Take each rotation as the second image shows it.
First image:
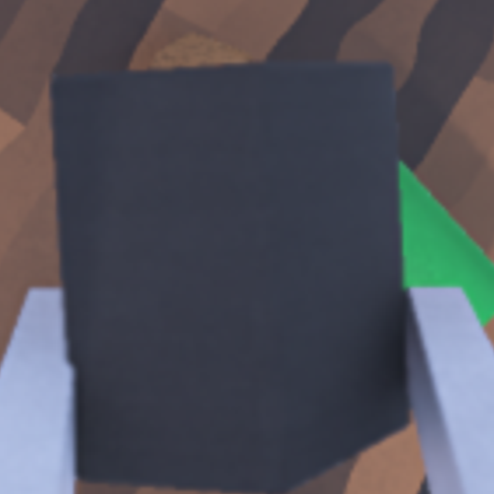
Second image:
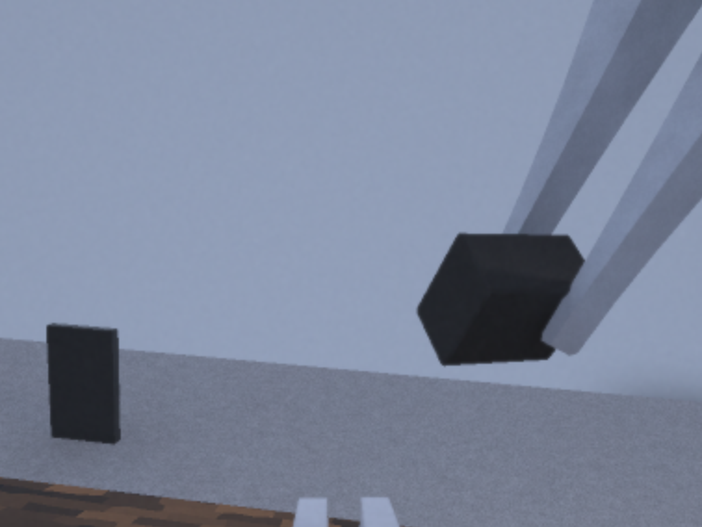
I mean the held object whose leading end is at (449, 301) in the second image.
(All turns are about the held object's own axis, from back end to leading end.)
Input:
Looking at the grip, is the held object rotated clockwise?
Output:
Yes
